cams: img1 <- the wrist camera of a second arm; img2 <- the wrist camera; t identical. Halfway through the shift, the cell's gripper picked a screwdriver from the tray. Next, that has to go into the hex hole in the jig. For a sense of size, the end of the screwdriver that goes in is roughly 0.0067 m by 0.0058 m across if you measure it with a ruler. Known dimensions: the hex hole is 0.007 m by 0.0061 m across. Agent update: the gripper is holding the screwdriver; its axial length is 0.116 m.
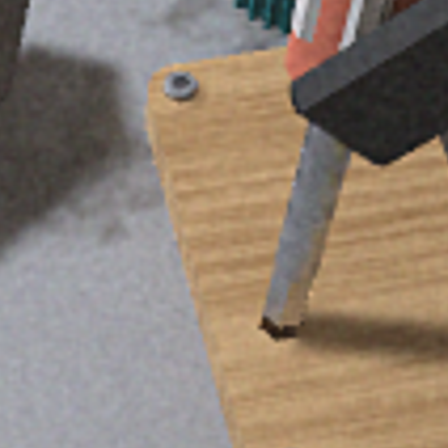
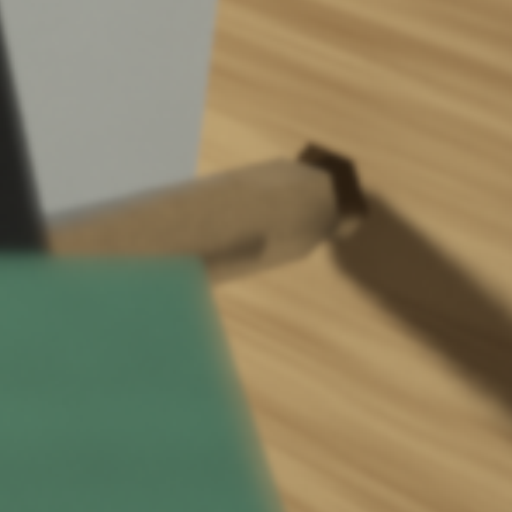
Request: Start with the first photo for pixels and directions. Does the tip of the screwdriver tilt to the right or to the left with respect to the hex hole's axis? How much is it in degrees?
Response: 2° left
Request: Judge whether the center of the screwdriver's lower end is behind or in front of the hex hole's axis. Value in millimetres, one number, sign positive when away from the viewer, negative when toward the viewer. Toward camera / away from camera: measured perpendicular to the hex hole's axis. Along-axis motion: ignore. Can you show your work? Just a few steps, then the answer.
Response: The first photo: tip at [283, 313], hex hole at [280, 322]
The second photo: tip at [297, 206], hex hole at [324, 193]
Let g be the gap along the axis, d the offset away from the first photo's camera, and s the offset to the right in the first photo
s ≈ 0.1 mm
In the first photo it looks 1.4 mm out along the axis: 0.5 g + 0.86 d = 1.4
In the second photo it looks 1.9 mm out along the axis: 0.66 g - 0.68 d - 0.31 s = 1.9
Solving: g = 2.9 mm, d = 0.0 mm
=> 0.0
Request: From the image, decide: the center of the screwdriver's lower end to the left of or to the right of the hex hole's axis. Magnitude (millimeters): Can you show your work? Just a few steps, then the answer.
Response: Tip at [283, 313], hex hole at [280, 322]
Gap along the axis ≈ 2.8 mm
Pushed straight in, it lands at [281, 322]
Its miss has a component of 0.3 px to the right
Scale that way ≈ 6.68 px/mm
Offset = 0.3 / 6.68 = 0.0 mm
=> 0.0 mm
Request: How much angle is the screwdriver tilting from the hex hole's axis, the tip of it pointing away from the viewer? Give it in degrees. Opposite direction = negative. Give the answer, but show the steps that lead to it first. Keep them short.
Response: Tip at [283, 313]
50 mm back along its center line: [356, 38]
If it were straight, that would be at [330, 103]
The difference has a component of 76.3 px away from the viewer
At about 6.38 px/mm, that's 76.3 / 6.38 = 12.0 mm
Its tail end leans asin(12.0 / 50) = 14° that way, so its tip points toward the viewer
=> -14
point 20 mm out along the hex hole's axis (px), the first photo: [296, 251]
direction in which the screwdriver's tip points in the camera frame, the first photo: [-0.08, 0.69, 0.72]
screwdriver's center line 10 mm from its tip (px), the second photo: [217, 228]
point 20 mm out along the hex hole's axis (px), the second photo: [114, 285]
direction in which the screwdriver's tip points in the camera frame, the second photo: [0.65, -0.15, 0.74]
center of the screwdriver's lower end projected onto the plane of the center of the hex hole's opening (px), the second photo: [324, 194]
